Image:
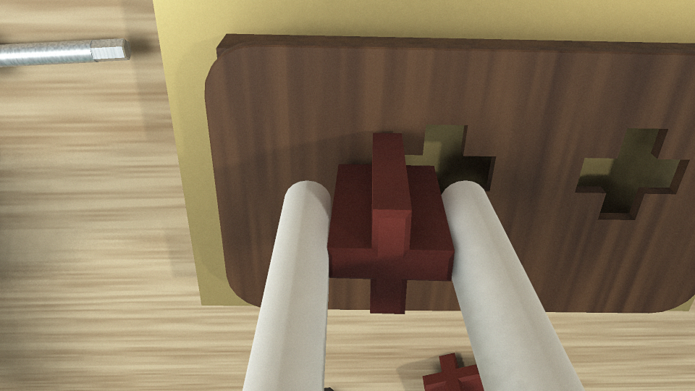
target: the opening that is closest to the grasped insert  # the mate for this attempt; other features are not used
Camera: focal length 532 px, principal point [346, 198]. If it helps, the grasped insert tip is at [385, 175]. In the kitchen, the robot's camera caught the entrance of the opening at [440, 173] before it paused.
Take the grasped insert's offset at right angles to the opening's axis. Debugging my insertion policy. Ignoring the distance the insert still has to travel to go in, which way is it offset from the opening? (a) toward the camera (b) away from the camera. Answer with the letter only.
a
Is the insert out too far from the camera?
No
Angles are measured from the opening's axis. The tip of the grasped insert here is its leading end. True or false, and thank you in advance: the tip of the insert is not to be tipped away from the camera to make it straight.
True
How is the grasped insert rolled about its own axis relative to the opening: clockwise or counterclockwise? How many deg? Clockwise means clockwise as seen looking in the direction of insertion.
counterclockwise, 1°
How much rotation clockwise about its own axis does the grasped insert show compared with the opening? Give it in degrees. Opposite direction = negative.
-1
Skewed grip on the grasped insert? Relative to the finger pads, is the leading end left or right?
right
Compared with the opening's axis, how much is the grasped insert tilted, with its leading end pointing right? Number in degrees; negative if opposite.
+2
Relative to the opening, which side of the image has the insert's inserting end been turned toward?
Right
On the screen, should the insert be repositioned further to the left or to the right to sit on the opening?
It should be repositioned further to the right.
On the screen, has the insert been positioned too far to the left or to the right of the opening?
It has been positioned too far to the left.
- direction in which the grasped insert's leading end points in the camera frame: [0.05, -0.47, 0.88]
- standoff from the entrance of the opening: 2.3 mm
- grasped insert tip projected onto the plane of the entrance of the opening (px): [385, 171]
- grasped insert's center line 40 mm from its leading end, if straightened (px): [399, 269]
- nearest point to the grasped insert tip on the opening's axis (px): [442, 177]
